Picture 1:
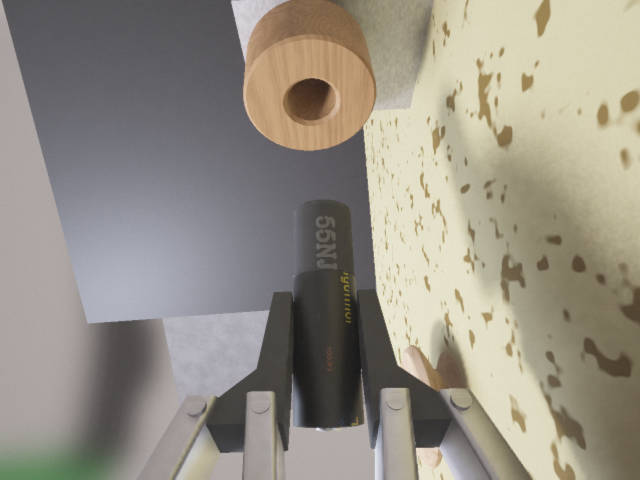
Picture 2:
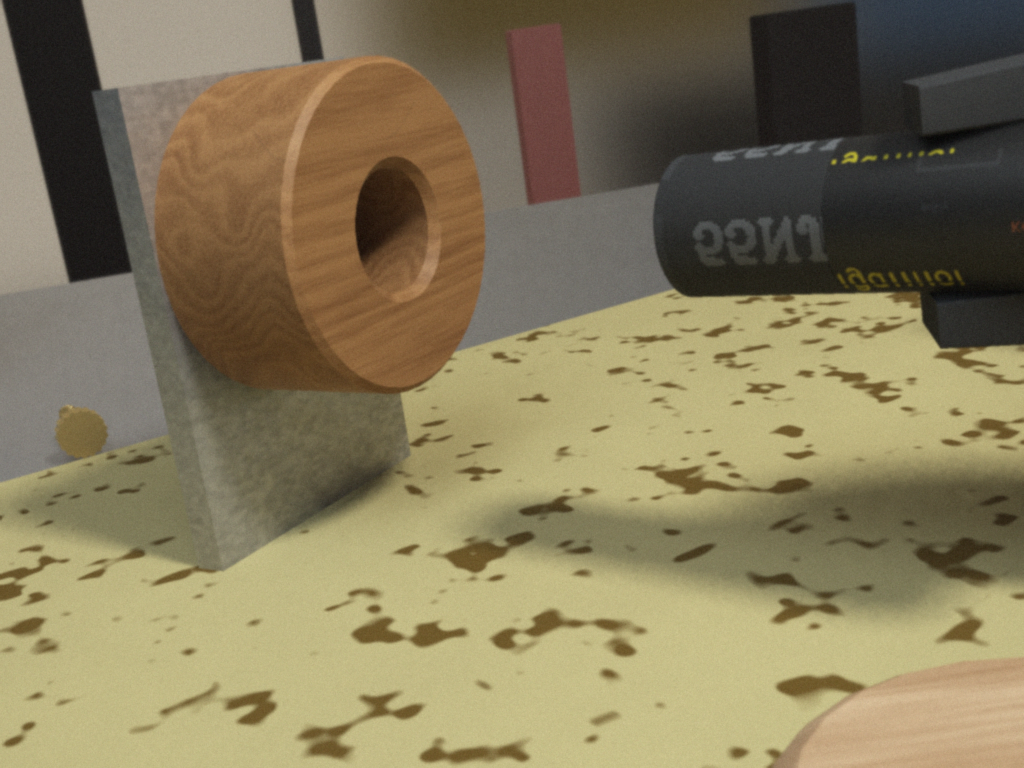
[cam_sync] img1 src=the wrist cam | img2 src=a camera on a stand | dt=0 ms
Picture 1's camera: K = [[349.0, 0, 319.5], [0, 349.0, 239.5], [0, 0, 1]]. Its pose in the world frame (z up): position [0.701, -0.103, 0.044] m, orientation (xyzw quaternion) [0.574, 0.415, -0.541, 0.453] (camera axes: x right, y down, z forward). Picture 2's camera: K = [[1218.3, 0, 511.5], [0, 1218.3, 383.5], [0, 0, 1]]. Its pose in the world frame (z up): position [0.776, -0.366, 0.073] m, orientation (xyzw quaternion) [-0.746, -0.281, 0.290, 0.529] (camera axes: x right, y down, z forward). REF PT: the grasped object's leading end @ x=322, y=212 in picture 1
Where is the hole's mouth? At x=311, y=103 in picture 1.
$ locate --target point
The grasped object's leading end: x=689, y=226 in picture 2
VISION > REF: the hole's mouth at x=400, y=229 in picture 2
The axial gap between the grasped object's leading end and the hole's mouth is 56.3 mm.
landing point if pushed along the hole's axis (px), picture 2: x=384, y=240
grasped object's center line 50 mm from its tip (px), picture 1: x=326, y=353
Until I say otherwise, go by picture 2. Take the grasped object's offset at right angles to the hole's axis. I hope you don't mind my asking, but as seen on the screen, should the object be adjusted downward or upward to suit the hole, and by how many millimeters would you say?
Upward, 1.7 mm
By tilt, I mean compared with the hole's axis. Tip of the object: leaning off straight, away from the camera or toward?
Away
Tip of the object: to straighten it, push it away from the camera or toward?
Toward
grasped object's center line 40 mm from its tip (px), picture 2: x=960, y=209
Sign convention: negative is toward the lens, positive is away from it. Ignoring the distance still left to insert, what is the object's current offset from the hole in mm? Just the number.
-4.7
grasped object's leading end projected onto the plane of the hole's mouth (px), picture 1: x=314, y=112
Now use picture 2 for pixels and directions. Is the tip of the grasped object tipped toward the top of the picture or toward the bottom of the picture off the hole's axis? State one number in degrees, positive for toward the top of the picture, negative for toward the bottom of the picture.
-1
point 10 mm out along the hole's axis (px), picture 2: x=447, y=227
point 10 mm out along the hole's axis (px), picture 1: x=313, y=118
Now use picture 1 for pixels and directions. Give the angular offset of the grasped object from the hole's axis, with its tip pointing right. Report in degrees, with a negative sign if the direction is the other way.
3
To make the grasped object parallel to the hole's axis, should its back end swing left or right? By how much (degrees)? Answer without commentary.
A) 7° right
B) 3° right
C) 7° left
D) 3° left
B
